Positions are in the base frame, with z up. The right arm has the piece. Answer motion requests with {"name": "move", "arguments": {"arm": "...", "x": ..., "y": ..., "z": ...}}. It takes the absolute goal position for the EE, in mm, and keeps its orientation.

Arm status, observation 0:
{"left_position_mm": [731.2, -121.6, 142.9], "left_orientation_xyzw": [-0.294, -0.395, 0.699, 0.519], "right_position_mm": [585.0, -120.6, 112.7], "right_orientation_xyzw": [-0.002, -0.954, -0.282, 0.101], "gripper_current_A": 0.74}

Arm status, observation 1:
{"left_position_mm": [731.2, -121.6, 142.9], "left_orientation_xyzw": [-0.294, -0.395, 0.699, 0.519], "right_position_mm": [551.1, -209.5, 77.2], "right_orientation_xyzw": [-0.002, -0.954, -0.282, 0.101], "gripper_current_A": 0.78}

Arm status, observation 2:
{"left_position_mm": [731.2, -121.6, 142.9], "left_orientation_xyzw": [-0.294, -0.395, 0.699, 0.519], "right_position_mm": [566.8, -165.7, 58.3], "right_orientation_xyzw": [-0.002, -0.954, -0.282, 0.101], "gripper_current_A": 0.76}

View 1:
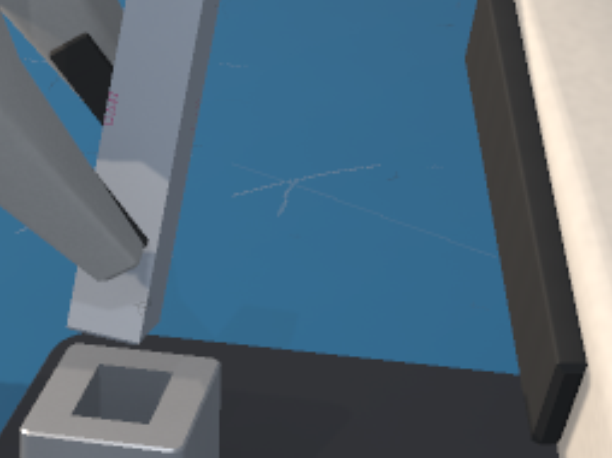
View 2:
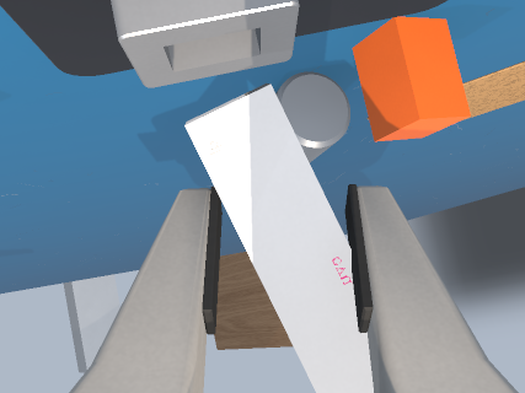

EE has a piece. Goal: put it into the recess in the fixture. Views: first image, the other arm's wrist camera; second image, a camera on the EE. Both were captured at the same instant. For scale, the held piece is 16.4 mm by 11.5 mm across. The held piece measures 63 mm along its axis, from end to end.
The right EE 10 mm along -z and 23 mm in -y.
{"name": "move", "arguments": {"arm": "right", "x": 566.8, "y": -188.7, "z": 48.3}}
